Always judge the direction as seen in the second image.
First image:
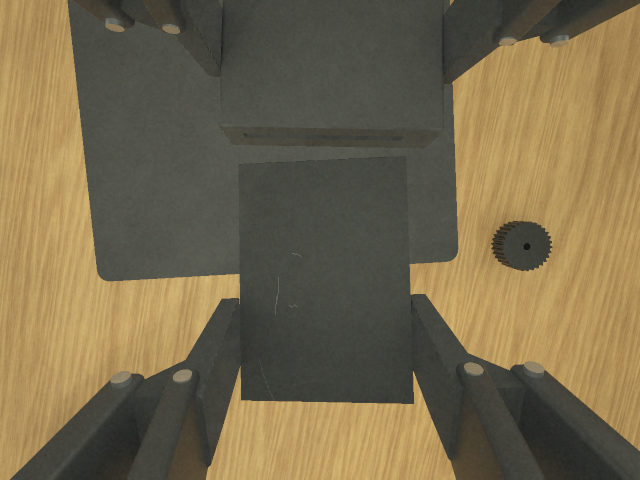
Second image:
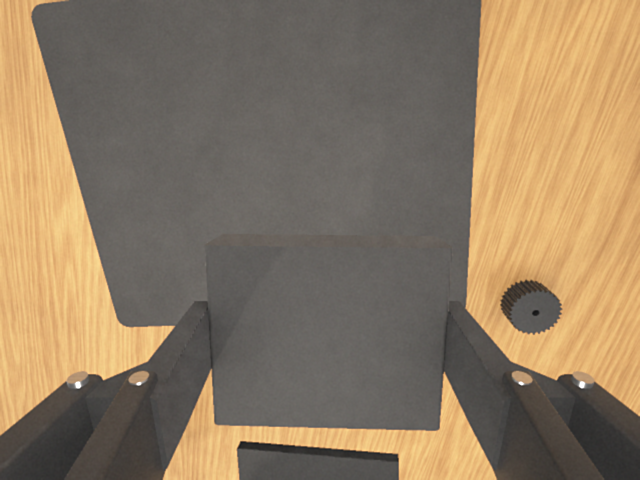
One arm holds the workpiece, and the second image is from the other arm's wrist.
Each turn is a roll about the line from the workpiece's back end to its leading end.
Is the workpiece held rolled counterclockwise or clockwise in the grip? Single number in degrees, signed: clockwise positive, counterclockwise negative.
7
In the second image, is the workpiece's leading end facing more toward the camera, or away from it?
Toward
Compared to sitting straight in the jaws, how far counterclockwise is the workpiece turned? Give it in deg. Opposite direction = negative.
-7
